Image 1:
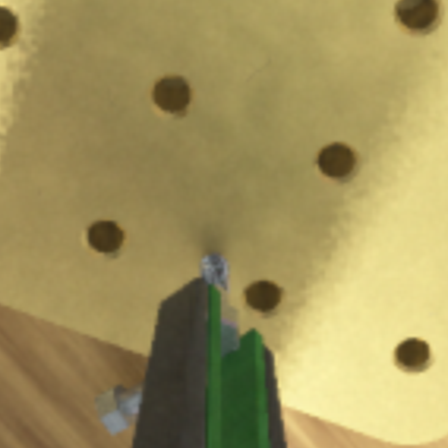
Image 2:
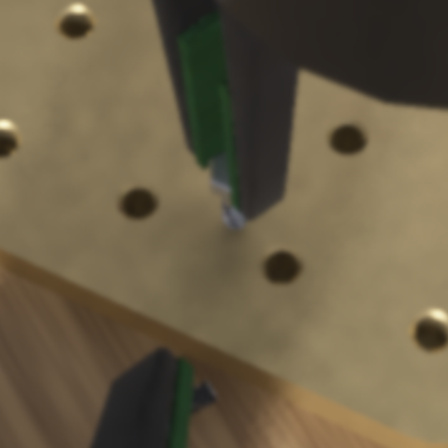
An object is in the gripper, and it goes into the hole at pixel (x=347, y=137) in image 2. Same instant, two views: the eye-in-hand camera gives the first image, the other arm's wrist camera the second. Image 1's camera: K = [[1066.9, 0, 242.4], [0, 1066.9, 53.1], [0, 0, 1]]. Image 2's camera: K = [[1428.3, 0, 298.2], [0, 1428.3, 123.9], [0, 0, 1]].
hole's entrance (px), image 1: (337, 163)
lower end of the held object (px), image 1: (214, 265)
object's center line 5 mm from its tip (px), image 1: (214, 281)
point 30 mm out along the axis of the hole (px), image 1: (358, 260)
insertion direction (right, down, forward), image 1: [-0.02, -0.37, 0.93]
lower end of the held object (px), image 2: (236, 217)
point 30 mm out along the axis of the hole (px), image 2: (352, 59)
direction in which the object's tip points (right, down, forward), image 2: [0.00, 0.46, 0.89]
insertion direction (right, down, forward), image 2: [0.00, 0.46, 0.89]
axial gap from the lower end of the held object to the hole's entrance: 2.2 mm
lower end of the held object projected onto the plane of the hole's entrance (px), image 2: (236, 221)
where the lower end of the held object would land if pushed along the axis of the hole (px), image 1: (214, 258)

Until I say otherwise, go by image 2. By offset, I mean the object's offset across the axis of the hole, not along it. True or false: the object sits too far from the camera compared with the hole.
False

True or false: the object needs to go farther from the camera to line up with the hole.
True

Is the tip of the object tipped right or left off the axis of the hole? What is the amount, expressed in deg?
Unclear from this view: probably between 8 degrees left and 36 degrees right. A closer look or another angle would help.

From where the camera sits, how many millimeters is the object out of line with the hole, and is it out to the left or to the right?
21.3 mm, to the left

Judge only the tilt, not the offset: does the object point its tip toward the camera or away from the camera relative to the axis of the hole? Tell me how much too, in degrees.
Hard to tell from this view: somewhere between 24 degrees toward and 25 degrees away. A closer look or another angle would help.

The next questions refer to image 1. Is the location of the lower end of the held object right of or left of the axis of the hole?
left

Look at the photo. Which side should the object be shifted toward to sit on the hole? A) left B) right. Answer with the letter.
B

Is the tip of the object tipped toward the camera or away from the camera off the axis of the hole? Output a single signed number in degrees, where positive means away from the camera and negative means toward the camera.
0

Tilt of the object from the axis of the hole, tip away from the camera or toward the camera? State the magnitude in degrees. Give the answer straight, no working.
0 degrees
